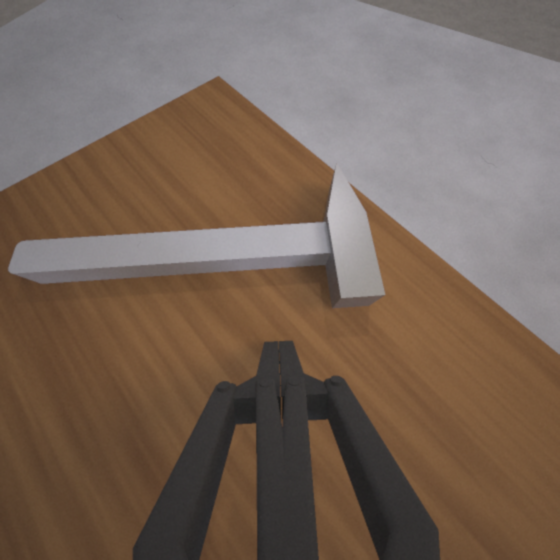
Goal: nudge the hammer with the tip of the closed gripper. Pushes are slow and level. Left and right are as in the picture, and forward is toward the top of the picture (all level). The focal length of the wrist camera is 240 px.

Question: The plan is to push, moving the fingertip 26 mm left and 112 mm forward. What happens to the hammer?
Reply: It slides, and turns clockwise by about 50° (seen from above).

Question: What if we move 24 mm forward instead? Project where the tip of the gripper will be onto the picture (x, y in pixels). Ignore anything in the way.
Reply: [279, 305]

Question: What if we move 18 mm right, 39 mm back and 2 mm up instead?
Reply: [316, 434]
